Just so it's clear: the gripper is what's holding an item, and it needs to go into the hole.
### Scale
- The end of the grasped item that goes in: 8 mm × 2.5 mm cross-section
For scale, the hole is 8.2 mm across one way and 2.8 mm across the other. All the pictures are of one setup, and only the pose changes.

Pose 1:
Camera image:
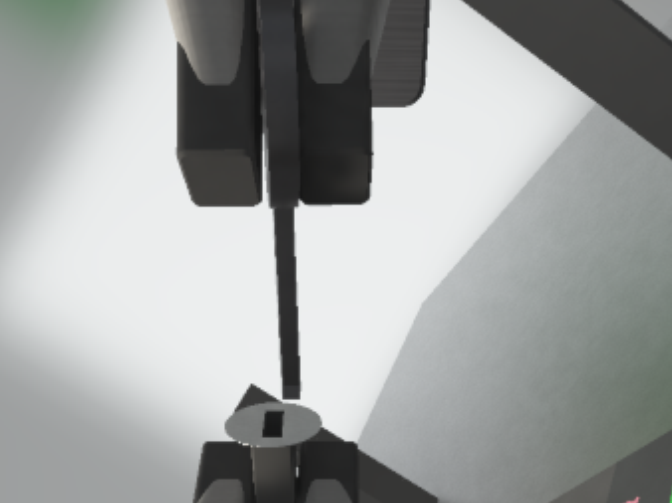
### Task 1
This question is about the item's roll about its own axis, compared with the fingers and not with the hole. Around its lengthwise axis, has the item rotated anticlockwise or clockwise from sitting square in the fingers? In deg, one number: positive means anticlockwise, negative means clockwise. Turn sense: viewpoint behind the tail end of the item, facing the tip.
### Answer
5

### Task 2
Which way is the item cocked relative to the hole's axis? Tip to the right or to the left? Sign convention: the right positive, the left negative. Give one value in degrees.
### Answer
0

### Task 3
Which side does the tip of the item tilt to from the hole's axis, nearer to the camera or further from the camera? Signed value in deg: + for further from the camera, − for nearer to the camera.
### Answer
-6

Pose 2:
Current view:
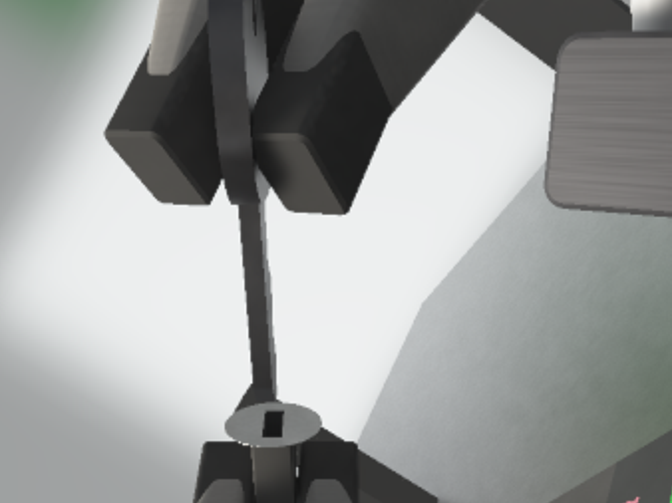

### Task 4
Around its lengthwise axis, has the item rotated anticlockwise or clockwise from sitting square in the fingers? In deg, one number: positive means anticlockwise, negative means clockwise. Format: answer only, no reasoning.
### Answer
30

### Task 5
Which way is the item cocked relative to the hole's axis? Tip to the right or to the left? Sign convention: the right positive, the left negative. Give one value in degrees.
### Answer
0

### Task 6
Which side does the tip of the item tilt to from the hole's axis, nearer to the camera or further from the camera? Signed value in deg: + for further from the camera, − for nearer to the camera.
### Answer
-3

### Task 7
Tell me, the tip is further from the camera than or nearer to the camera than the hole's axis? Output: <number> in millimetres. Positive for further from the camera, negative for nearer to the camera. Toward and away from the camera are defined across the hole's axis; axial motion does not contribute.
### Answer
-4.8

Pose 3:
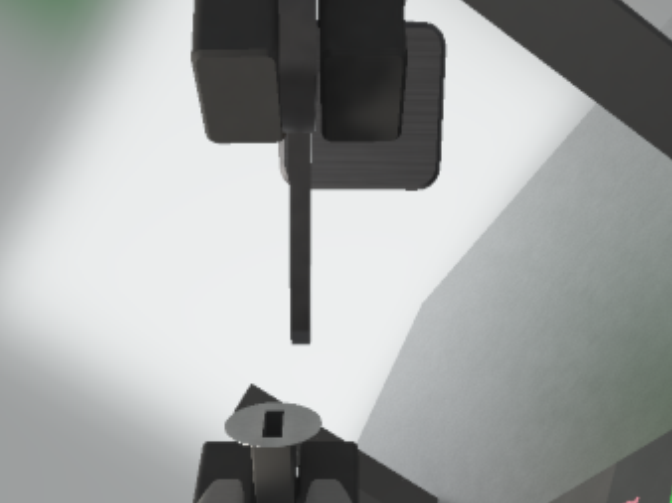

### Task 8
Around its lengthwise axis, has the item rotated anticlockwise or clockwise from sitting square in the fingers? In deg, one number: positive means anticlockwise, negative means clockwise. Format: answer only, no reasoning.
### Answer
0

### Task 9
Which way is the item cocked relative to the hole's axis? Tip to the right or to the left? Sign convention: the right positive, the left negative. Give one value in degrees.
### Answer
-2

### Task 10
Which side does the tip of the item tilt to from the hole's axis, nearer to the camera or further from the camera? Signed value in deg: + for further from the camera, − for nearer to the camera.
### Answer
1

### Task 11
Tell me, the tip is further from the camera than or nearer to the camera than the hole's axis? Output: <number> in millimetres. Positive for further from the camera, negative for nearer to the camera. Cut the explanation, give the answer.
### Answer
-5.4
